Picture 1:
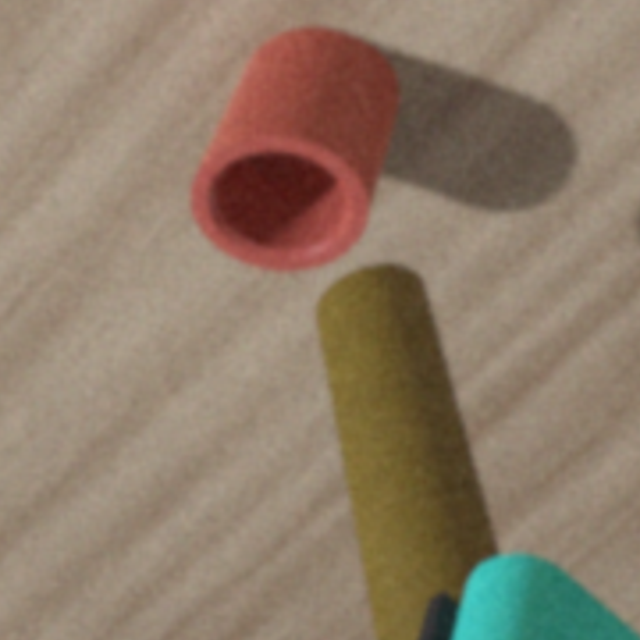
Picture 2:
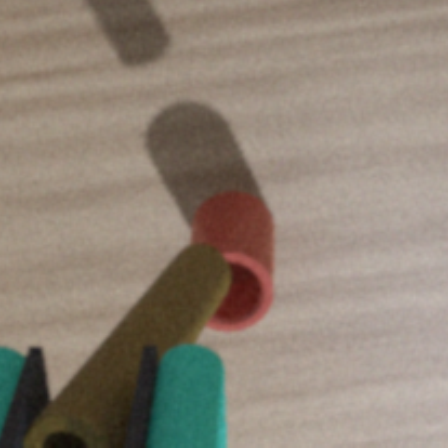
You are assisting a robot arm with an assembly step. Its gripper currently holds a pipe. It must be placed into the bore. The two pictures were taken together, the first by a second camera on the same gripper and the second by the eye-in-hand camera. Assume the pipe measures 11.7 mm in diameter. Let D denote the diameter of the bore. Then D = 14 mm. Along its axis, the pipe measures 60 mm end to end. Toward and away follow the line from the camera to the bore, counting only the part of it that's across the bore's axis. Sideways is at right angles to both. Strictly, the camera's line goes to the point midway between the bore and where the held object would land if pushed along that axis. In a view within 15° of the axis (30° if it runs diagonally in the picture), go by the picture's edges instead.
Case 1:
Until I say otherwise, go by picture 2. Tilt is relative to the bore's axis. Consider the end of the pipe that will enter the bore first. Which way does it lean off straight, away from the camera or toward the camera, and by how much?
Away from the camera, 16°

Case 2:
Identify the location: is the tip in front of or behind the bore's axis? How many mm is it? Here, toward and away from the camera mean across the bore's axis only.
In front, 11.0 mm

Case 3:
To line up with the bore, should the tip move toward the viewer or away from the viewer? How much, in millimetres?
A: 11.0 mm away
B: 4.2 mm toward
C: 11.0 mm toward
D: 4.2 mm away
A

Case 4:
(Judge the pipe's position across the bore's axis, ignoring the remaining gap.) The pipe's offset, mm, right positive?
-5.7 mm

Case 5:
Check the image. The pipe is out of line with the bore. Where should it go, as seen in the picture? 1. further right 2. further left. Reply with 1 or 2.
1

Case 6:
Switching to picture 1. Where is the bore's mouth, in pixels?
(280, 206)

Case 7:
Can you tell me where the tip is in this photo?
(371, 303)

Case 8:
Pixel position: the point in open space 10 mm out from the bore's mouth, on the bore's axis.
(257, 268)

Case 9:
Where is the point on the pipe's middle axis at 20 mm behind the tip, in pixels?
(408, 458)

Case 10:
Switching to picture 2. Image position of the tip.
(200, 274)

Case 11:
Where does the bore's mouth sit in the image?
(227, 292)

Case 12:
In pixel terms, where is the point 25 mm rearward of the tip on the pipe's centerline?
(158, 332)

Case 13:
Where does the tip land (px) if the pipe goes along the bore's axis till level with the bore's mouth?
(205, 243)

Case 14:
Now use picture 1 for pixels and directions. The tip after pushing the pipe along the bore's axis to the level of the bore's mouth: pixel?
(386, 244)

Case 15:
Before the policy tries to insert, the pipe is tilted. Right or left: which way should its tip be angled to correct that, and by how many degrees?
Right, 20 degrees

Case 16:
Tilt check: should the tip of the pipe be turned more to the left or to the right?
right
